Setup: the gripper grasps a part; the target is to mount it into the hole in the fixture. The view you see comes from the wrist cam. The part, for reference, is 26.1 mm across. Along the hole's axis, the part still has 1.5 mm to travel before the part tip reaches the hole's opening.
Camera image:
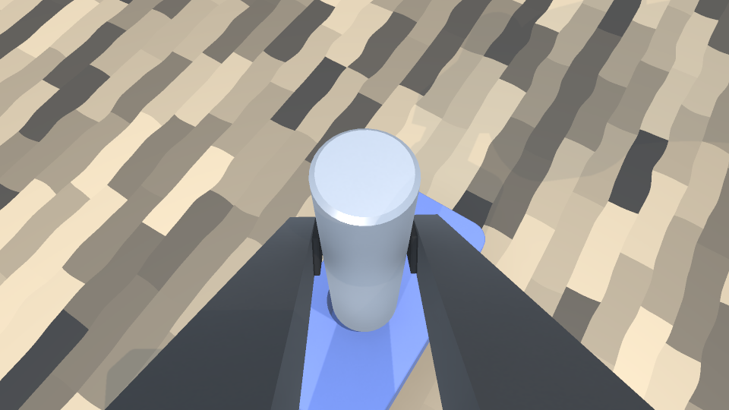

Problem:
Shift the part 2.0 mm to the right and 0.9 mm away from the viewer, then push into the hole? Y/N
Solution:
No. That move goes the wrong way. Move the part 2.0 mm to the left and 0.9 mm away from the viewer. Then guide it straight in.

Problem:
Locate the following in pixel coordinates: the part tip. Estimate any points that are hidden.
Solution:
(364, 300)

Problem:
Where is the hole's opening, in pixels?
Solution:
(359, 299)

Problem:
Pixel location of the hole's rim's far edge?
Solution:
(359, 268)

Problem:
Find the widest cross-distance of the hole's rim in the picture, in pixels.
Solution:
65

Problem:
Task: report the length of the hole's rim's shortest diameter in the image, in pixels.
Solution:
63

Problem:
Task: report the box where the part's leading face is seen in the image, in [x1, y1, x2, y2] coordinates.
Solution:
[335, 272, 393, 328]

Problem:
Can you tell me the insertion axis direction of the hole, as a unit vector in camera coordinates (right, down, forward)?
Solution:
[-0.01, 0.47, 0.88]

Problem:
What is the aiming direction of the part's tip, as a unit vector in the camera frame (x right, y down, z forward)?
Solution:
[-0.01, 0.45, 0.89]

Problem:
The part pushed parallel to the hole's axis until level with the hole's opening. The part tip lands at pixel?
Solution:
(364, 301)
